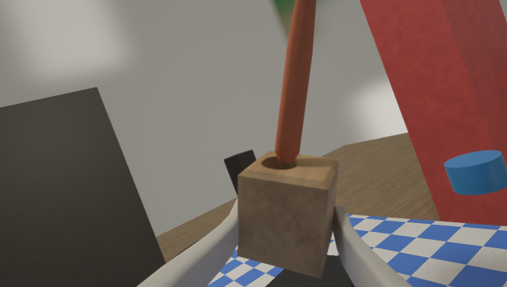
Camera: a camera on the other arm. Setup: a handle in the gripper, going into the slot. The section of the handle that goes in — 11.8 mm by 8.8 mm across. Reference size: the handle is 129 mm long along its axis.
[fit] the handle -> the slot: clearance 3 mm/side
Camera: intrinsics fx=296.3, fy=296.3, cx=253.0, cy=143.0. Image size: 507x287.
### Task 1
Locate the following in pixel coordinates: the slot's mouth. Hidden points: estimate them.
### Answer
[280, 162]

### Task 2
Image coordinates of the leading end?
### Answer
[285, 160]

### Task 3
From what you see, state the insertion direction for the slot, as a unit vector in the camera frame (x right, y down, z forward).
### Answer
[-0.02, 0.97, 0.26]

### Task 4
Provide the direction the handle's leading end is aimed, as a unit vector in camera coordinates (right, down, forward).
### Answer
[-0.11, 0.98, 0.15]

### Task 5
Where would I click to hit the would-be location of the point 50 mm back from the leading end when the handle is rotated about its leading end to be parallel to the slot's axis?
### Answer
[291, 33]

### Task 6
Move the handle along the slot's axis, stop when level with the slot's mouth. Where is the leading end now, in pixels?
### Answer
[285, 162]

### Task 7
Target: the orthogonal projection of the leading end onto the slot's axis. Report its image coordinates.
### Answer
[280, 161]

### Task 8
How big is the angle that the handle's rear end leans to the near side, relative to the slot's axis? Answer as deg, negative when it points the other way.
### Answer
-7

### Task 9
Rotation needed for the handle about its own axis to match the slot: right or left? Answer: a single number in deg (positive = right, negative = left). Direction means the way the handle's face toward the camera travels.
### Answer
16
